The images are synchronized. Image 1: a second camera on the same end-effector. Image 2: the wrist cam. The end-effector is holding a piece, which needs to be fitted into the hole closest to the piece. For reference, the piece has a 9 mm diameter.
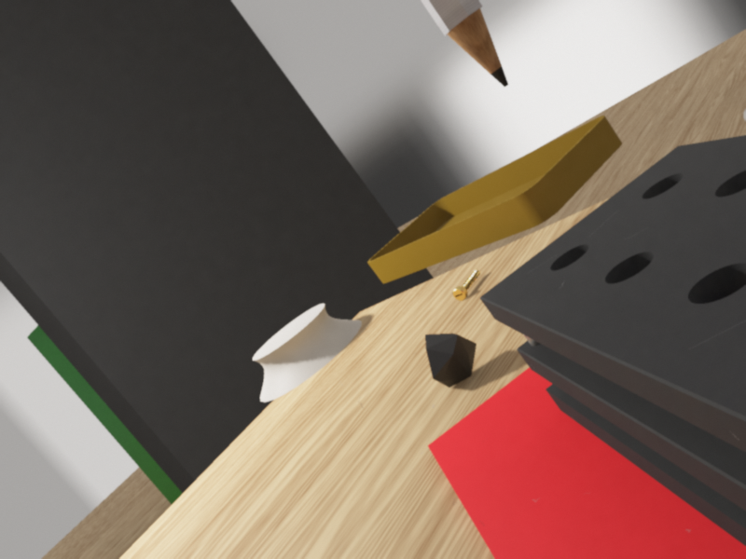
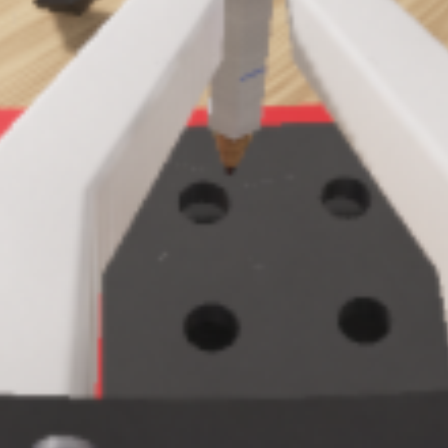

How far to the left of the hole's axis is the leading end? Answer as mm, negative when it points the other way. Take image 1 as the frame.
0.1

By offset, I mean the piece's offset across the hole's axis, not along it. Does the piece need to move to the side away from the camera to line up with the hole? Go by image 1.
No
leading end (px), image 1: [506, 85]
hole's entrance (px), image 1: [628, 267]
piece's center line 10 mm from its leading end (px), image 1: [477, 42]
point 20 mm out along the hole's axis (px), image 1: [574, 186]
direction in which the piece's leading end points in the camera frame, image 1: [0.59, 0.79, 0.16]
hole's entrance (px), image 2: [211, 327]
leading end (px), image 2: [229, 173]
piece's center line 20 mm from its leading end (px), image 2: [235, 95]
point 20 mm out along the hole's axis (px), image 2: [215, 273]
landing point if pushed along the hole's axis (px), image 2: [219, 305]
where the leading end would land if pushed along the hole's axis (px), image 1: [623, 260]
